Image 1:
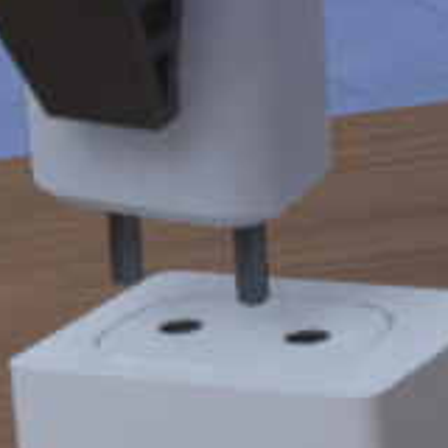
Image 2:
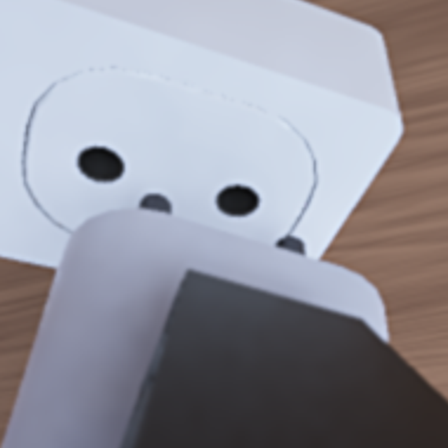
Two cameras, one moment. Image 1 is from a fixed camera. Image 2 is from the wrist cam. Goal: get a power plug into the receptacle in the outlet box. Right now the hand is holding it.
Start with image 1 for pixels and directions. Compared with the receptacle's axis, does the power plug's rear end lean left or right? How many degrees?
right, 1 degree
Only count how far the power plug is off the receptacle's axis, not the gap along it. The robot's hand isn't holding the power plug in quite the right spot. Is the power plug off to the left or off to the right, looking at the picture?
It's off to the left.
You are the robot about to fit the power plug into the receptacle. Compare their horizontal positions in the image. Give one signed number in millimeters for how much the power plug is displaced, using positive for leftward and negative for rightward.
+6.5 mm
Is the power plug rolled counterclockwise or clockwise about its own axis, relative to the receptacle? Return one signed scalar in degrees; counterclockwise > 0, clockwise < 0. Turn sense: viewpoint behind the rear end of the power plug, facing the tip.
0
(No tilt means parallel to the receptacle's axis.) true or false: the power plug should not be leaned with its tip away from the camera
true
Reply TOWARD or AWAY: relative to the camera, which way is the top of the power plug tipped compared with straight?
TOWARD
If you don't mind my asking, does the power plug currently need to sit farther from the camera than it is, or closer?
closer
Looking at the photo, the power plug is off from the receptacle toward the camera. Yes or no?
No
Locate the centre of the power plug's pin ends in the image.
(190, 291)
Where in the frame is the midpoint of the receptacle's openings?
(243, 331)
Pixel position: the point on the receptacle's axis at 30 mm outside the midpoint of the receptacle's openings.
(224, 111)
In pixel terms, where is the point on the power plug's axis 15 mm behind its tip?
(183, 186)
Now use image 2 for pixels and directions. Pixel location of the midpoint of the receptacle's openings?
(171, 183)
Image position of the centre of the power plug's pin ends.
(224, 225)
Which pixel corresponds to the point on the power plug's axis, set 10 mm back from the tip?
(220, 276)
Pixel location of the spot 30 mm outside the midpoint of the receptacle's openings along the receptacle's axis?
(157, 371)
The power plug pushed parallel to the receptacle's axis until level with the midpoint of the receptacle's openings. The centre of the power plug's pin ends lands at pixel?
(225, 199)
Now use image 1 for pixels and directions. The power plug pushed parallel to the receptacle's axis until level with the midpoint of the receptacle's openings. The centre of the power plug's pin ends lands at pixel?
(193, 327)
